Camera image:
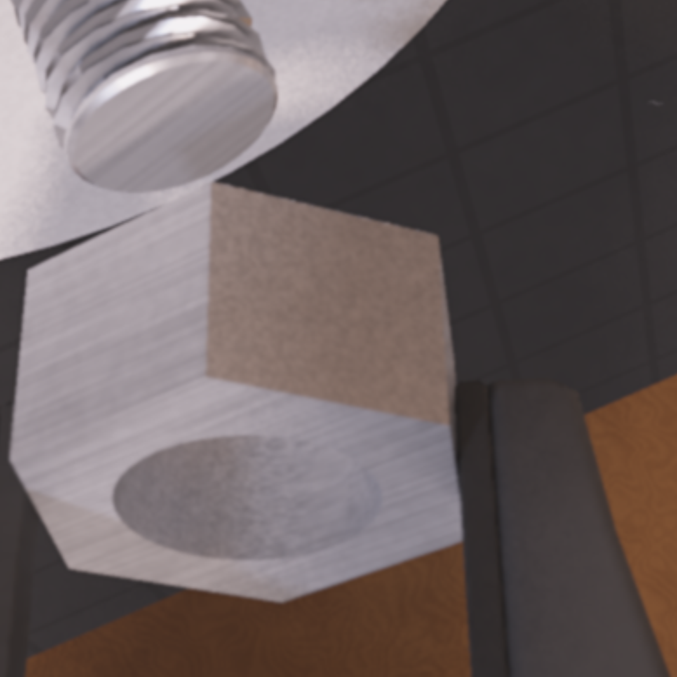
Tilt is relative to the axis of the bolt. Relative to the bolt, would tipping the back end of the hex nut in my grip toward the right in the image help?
Yes

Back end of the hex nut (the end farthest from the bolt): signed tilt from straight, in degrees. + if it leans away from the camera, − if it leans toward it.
-8°

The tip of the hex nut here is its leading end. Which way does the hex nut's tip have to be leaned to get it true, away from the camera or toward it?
Toward
